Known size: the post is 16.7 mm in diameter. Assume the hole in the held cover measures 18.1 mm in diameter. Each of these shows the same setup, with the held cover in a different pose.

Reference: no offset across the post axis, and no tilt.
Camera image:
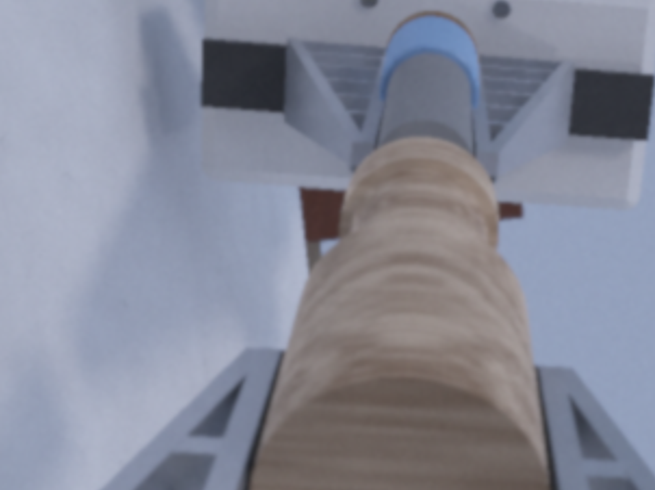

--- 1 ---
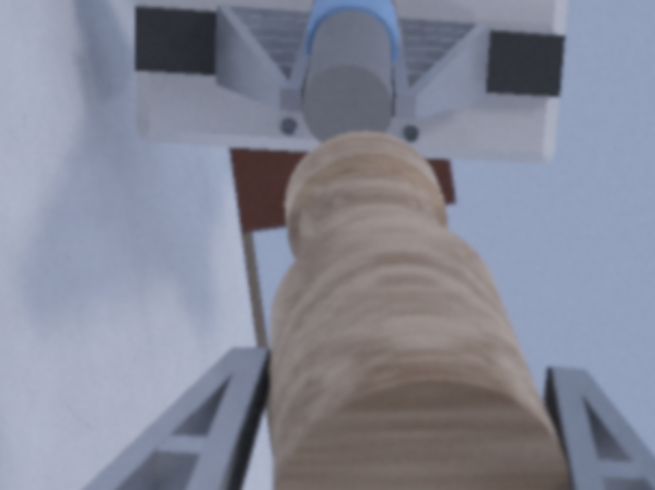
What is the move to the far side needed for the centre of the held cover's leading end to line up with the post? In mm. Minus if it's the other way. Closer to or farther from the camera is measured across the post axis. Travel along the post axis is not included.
-1.4
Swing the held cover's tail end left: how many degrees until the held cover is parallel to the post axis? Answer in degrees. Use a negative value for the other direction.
4.9
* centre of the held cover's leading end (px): (363, 203)
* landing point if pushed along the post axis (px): (365, 117)

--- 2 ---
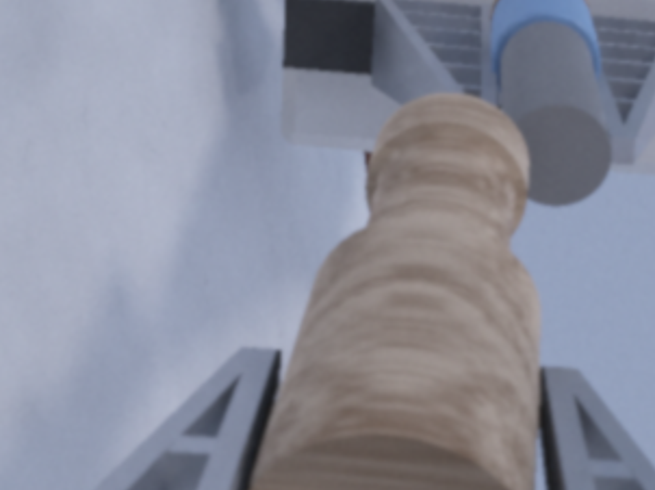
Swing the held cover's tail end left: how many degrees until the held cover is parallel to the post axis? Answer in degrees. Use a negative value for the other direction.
-3.2
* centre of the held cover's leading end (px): (451, 162)
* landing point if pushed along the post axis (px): (451, 159)

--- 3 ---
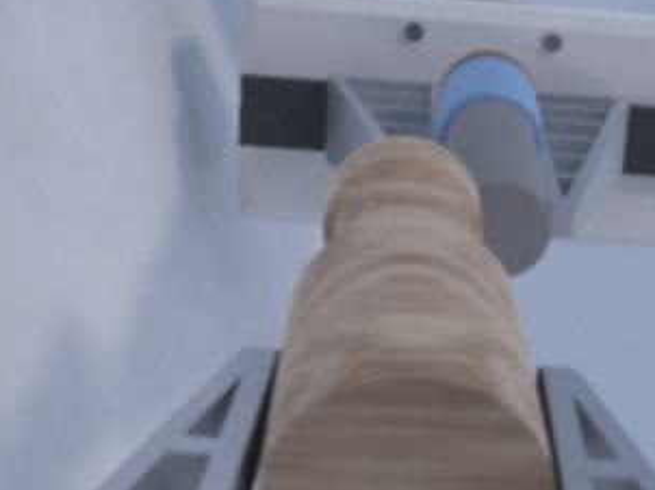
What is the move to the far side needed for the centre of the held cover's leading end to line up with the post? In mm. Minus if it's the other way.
4.4
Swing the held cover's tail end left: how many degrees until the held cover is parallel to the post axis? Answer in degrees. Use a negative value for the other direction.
2.6
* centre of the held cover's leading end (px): (402, 208)
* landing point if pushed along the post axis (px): (403, 204)

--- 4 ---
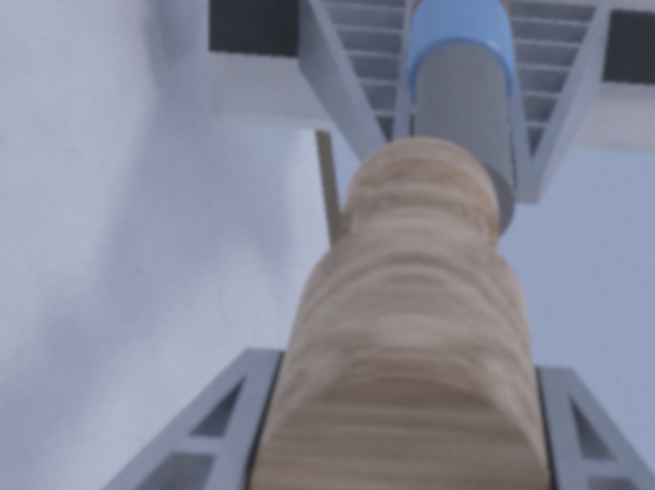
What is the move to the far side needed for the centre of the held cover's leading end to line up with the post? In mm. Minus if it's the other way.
0.6
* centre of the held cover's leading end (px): (421, 209)
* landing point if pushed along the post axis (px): (421, 202)

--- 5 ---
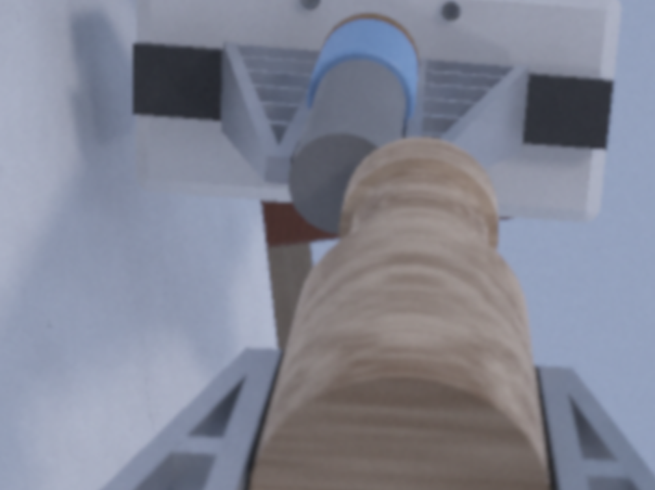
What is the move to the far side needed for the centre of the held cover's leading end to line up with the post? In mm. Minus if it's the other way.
-1.2
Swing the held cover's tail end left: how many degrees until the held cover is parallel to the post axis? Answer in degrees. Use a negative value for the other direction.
-0.3
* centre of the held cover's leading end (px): (421, 209)
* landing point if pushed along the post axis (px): (421, 203)

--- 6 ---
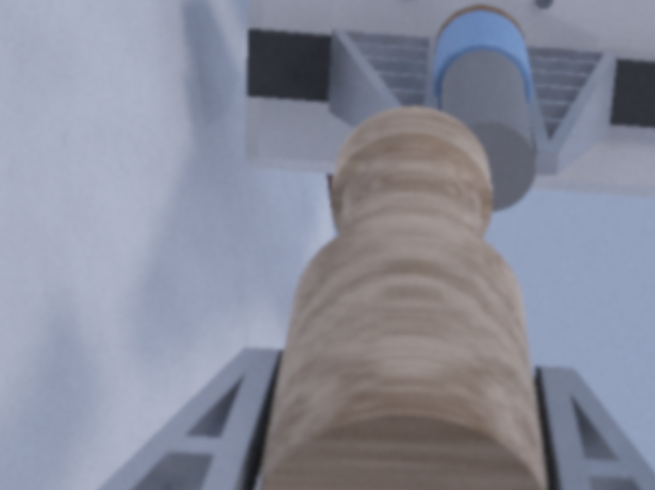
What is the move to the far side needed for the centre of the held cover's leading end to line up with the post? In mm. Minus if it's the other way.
6.9
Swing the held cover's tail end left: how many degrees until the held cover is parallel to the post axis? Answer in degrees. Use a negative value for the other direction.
1.3
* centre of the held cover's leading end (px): (412, 177)
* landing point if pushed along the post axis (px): (416, 128)

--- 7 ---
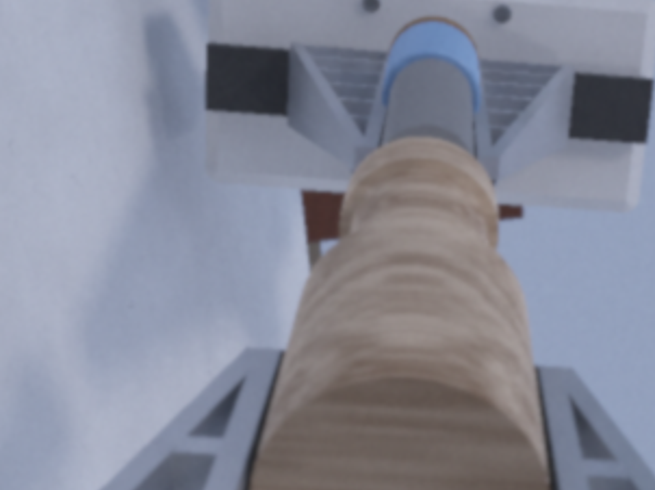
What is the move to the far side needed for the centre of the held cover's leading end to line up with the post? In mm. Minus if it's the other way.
1.9
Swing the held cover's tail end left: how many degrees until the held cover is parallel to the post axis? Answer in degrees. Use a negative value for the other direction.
0.0
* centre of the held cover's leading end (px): (421, 209)
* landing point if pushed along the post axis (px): (424, 161)
